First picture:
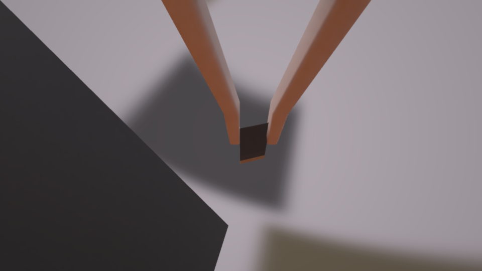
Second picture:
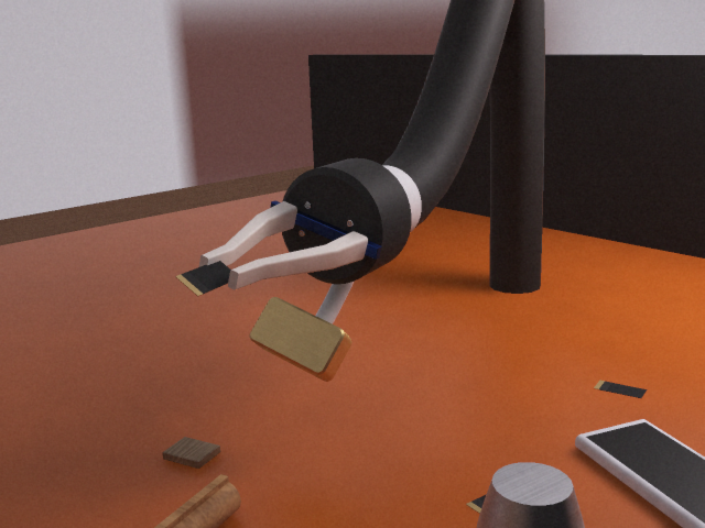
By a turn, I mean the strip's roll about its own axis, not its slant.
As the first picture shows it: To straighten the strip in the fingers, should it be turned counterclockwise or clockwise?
Clockwise
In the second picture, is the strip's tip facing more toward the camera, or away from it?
Toward
